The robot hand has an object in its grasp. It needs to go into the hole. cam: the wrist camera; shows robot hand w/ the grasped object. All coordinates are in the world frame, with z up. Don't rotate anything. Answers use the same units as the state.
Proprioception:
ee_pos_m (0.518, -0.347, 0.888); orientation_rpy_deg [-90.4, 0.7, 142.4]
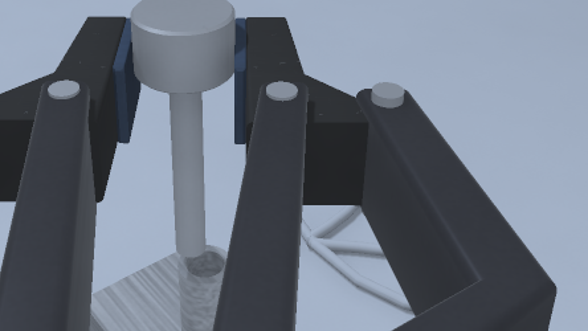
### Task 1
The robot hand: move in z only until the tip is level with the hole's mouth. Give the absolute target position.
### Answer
(0.518, -0.347, 0.886)

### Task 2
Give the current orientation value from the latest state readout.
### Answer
[-90.4, 0.7, 142.4]
